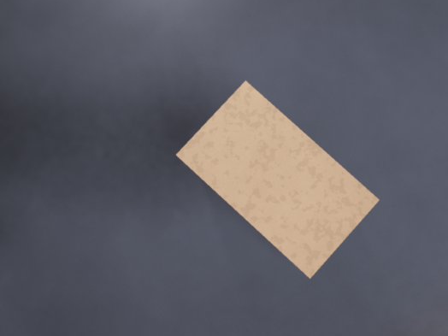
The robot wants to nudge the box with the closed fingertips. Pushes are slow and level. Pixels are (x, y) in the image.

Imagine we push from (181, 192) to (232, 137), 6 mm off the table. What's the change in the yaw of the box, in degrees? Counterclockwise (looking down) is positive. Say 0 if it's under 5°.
-32
